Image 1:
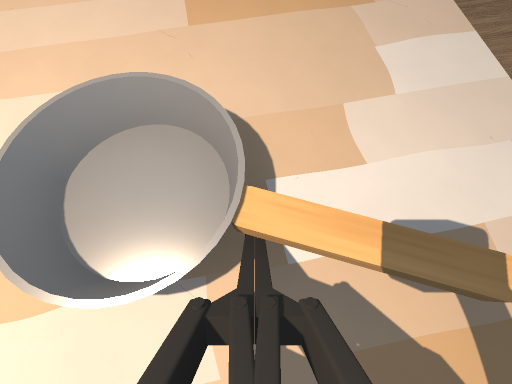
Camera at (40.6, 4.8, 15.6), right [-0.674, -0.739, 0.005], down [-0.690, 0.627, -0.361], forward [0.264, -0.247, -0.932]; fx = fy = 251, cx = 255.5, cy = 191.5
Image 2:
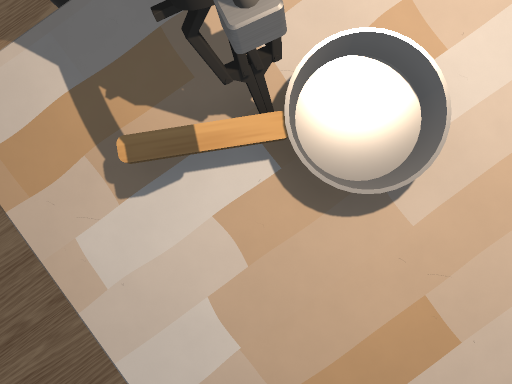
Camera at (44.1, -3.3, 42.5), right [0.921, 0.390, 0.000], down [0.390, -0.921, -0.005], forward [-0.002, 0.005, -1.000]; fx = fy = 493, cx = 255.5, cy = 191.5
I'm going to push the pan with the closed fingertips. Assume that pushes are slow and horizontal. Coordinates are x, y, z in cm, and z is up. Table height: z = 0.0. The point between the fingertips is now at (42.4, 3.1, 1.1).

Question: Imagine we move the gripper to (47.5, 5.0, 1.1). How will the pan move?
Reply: It slides along with almost no turn.
